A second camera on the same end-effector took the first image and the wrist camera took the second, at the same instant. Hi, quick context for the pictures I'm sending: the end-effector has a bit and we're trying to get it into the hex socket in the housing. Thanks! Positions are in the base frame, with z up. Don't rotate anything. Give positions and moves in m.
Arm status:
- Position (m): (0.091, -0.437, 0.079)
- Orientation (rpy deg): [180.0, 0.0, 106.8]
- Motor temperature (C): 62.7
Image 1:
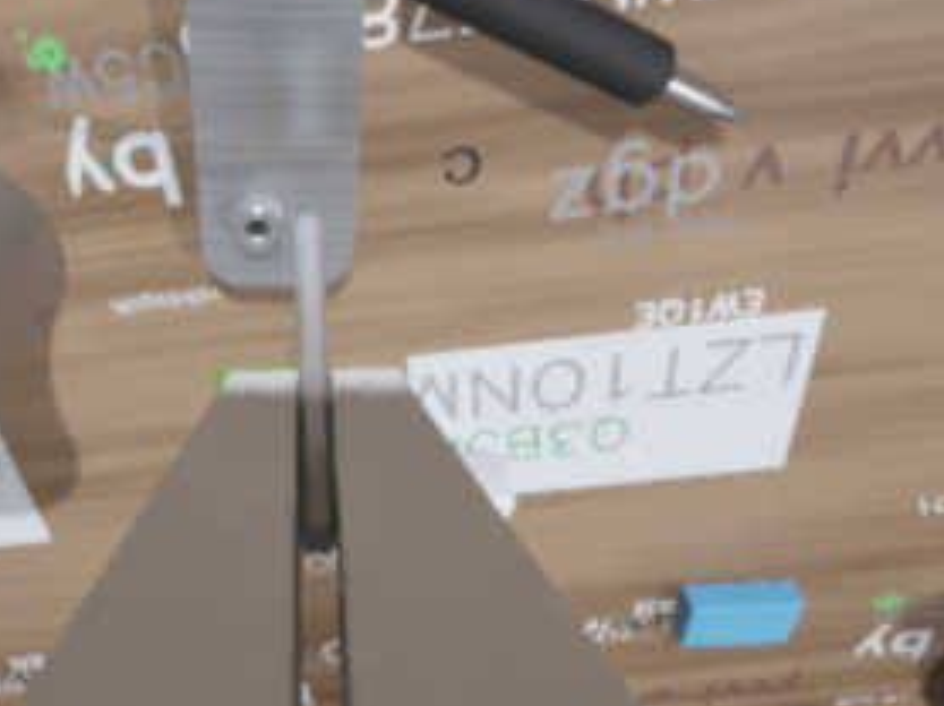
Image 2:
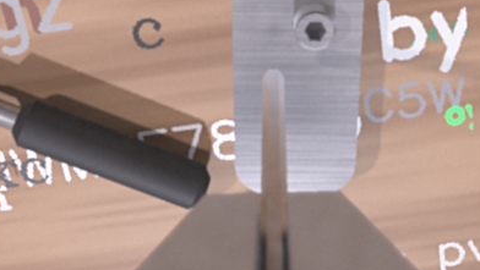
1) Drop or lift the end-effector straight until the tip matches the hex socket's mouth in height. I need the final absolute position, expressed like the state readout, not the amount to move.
(0.091, -0.437, 0.071)
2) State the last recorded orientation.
[180.0, 0.0, 106.8]
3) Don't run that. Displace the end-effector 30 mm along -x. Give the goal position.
(0.061, -0.437, 0.079)
